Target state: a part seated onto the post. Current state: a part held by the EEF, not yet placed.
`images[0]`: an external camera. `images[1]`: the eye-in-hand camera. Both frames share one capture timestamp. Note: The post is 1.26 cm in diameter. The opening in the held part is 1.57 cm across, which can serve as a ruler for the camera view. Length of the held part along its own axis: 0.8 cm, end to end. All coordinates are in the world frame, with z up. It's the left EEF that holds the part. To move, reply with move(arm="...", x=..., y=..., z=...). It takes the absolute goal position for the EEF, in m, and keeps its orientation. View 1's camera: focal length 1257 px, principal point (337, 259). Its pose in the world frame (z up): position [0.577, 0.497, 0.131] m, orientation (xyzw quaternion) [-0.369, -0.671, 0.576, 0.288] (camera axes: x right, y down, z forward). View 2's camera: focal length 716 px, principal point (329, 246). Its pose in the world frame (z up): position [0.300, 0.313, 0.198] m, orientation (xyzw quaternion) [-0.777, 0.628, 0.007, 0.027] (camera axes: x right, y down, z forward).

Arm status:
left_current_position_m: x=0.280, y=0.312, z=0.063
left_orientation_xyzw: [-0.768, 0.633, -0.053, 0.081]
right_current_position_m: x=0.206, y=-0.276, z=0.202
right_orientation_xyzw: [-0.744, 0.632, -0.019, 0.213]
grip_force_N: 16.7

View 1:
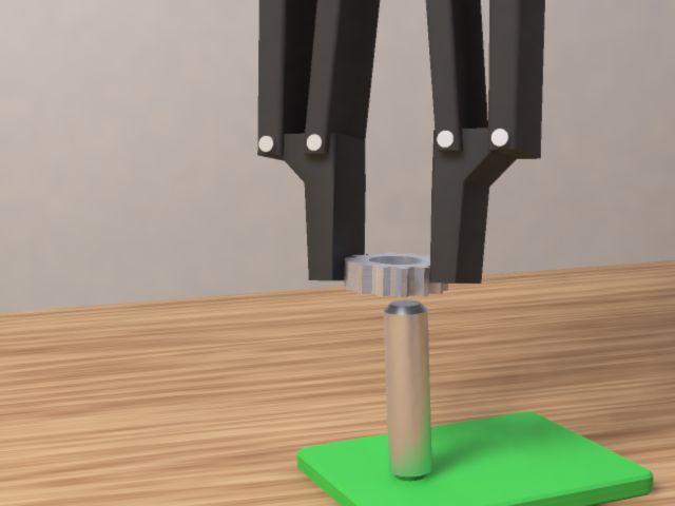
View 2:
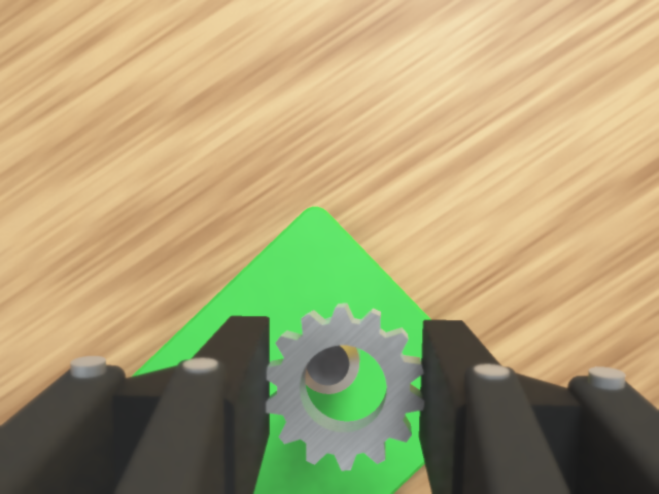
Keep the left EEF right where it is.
move(arm="left", x=0.280, y=0.312, z=0.063)
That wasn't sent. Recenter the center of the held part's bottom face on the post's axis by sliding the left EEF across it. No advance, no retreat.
move(arm="left", x=0.282, y=0.316, z=0.063)
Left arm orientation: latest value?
[-0.768, 0.633, -0.053, 0.081]
